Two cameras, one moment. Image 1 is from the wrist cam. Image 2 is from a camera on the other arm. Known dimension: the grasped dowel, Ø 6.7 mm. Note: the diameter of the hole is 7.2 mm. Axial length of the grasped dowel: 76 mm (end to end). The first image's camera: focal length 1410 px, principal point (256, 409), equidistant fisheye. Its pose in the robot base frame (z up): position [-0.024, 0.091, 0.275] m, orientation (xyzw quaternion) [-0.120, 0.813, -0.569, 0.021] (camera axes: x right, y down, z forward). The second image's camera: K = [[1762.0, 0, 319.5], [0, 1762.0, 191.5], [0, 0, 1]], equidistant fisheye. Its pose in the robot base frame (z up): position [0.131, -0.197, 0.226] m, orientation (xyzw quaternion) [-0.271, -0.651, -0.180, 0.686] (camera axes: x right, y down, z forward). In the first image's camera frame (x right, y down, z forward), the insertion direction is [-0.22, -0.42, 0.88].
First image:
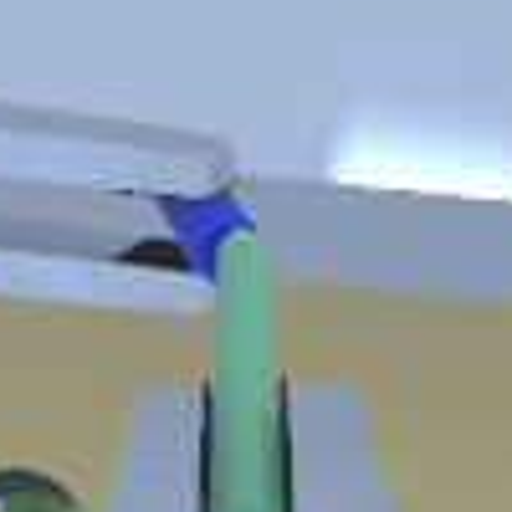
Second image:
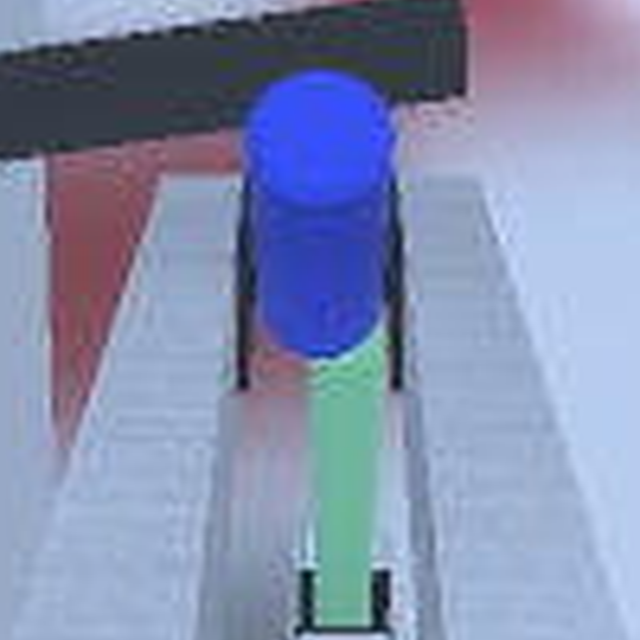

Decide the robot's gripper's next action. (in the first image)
Swing the grasped dowel's tail end 12.3 degrees to the right, pivoting on its tip. Shift the grasped dowel 0.06 cm to the left and 0.26 cm toward the bottom of the picture. Then slide it straight in.
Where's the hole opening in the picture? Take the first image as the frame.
(226, 250)
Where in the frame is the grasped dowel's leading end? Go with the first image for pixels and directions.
(243, 252)
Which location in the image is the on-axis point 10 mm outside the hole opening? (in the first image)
(241, 273)
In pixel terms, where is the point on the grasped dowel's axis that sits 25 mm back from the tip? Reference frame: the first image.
(244, 320)
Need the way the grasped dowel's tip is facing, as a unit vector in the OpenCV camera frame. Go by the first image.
[-0.01, -0.43, 0.90]
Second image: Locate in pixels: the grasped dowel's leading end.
(348, 334)
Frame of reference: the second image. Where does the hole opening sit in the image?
(320, 302)
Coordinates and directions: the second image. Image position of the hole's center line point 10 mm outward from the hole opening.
(320, 346)
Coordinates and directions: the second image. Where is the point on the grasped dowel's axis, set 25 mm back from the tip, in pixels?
(345, 473)
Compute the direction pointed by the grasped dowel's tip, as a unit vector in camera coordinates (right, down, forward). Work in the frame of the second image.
[0.00, -0.63, -0.78]
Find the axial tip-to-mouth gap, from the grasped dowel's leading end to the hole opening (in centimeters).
0.86 cm
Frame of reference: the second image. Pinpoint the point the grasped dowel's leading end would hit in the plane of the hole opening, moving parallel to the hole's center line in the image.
(350, 296)
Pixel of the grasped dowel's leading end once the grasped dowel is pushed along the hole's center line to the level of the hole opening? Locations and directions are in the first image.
(230, 232)
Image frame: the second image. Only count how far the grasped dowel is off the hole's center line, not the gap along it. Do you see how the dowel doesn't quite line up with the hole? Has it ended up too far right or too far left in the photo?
It's ended up too far right.
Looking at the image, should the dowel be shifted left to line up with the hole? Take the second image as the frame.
Yes
